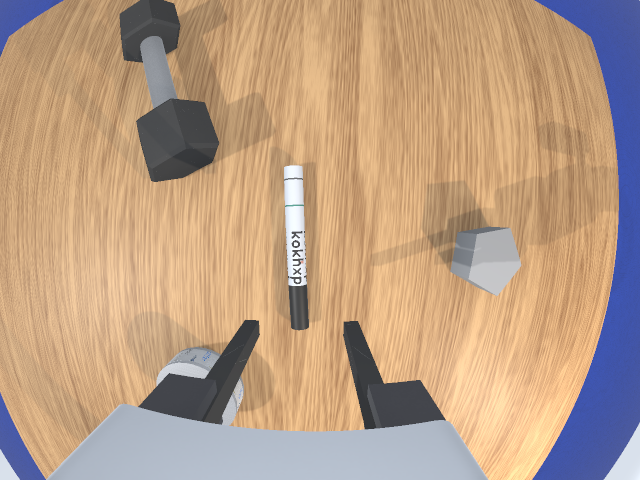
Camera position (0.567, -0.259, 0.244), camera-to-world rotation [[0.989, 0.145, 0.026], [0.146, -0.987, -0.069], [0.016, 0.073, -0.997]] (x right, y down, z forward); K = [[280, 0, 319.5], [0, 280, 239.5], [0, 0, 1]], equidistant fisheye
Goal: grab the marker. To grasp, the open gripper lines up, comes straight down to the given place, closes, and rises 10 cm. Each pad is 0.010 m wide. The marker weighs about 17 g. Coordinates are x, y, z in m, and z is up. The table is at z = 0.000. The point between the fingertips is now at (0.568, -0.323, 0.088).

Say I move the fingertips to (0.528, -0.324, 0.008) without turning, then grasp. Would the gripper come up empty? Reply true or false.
true

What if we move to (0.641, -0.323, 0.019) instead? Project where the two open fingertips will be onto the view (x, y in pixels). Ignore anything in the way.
(361, 308) and (416, 306)

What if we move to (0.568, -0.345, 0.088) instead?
(256, 357) and (337, 359)

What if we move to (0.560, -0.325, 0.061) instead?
(256, 313) and (328, 314)

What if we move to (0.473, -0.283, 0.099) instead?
(121, 238) and (188, 238)

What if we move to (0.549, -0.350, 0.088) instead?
(227, 358) and (305, 362)

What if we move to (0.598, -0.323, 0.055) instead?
(310, 316) and (379, 315)

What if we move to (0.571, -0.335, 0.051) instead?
(271, 323) and (339, 324)

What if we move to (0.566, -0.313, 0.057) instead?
(267, 297) and (339, 297)
